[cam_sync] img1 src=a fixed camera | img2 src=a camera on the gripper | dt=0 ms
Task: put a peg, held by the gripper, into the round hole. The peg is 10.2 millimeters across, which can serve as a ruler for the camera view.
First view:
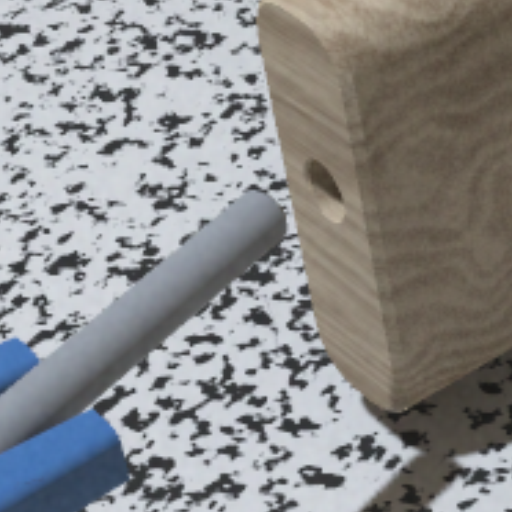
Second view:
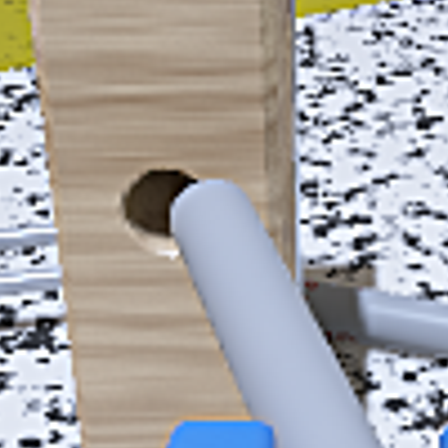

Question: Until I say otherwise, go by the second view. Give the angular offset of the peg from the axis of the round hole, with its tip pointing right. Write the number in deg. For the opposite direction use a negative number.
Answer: -16.5
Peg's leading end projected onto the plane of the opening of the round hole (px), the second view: x=218, y=164
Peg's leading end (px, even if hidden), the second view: x=209, y=214
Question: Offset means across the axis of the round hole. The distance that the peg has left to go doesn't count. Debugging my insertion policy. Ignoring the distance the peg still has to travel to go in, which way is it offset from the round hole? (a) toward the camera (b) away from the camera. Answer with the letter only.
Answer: a
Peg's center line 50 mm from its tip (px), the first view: x=63, y=385
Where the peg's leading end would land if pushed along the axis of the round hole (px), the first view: x=339, y=175
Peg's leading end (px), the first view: x=269, y=211
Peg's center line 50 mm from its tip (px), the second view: x=321, y=445
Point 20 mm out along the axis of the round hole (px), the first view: x=228, y=239
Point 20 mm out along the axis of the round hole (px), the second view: x=151, y=284
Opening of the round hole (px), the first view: x=324, y=190
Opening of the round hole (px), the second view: x=168, y=212
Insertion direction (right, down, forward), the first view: [0.77, -0.40, 0.50]
